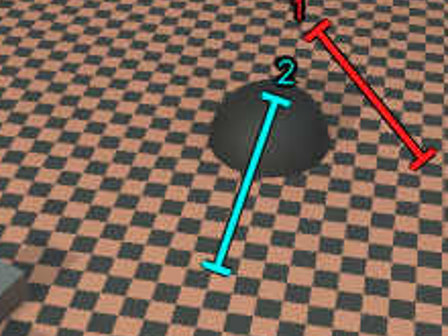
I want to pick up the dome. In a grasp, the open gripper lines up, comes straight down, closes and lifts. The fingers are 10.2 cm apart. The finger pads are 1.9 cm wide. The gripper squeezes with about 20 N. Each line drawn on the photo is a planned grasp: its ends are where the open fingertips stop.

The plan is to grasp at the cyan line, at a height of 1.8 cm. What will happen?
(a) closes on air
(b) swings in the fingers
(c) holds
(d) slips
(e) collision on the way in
e
